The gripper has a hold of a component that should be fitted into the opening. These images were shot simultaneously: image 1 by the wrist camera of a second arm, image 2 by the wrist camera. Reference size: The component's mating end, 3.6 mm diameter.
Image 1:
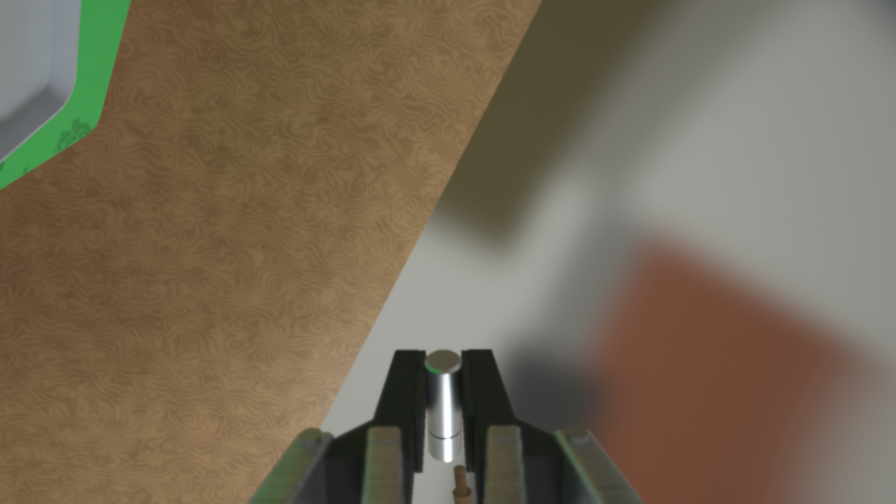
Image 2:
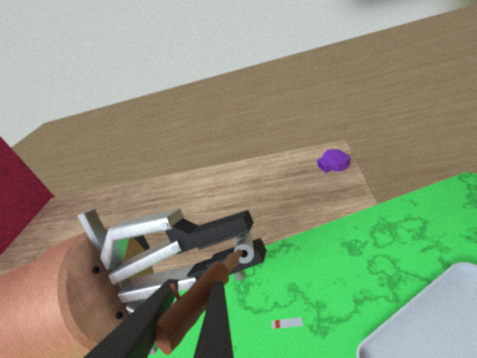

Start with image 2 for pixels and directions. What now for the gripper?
Tilt the component's back end 19° right and 3° toward the camera, pivoting on its tip. Move the component 2.3 mm right and 3.6 mm away from the camera. Then push it straight in.
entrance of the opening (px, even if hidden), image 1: x=444, y=447
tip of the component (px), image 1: x=459, y=468
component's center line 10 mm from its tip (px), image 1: x=462, y=497
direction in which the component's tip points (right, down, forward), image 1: [-0.11, -0.98, -0.16]
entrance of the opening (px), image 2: x=243, y=253
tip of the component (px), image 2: x=239, y=252
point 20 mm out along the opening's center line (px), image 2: x=244, y=270
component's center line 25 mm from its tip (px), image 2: x=217, y=276
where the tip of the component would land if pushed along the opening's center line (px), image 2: x=239, y=246
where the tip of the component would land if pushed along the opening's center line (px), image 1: x=459, y=449
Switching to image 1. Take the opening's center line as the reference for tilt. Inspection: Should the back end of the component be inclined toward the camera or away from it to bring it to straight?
The back end should be inclined 18° away from the camera.
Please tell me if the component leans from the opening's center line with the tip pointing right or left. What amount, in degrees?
6° left
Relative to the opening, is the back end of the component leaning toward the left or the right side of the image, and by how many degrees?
Toward the right side, 6 degrees
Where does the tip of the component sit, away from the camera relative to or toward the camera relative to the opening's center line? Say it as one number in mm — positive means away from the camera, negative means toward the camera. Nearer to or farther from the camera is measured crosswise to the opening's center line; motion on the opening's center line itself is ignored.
-0.6
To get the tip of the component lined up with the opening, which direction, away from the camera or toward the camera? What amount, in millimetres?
0.6 mm away
